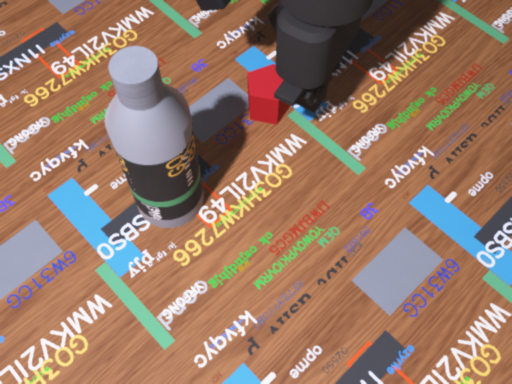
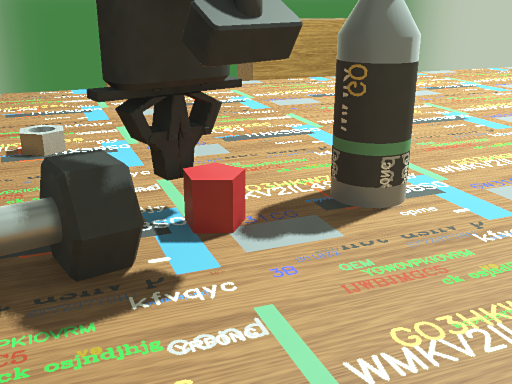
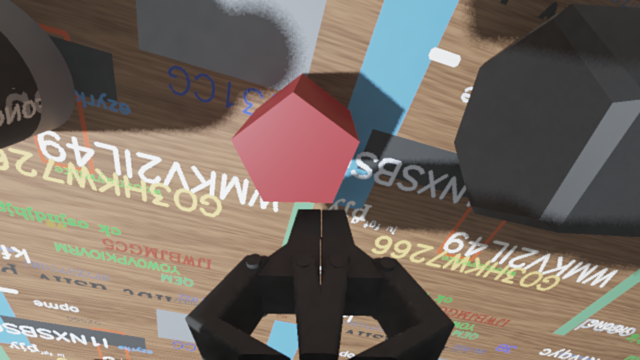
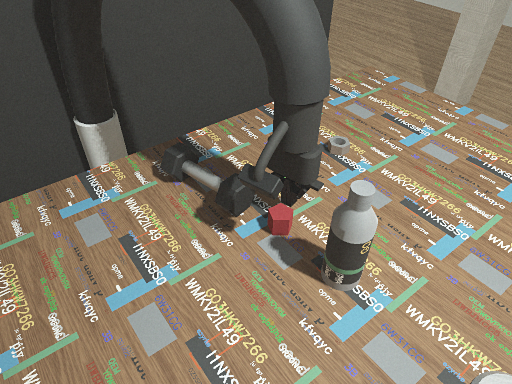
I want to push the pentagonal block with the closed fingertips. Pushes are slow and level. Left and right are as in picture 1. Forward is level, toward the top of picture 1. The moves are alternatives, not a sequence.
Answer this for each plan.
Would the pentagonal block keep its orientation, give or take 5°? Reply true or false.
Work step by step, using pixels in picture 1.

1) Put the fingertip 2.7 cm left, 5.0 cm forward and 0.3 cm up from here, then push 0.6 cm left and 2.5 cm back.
Center of mass: (268, 95)
Path: (278, 52) to (272, 74)
The line of the push goes through the center of mass.
That leaves almost no lever to turn it.
Answer: true

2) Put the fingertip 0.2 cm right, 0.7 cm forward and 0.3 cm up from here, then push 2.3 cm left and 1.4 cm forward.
Center of mass: (268, 95)
Path: (312, 90) to (285, 78)
Looking along the push, its line passes 1.6 cm right of the center of mass.
Pushing on the right turns it counterclockwise.
Answer: false
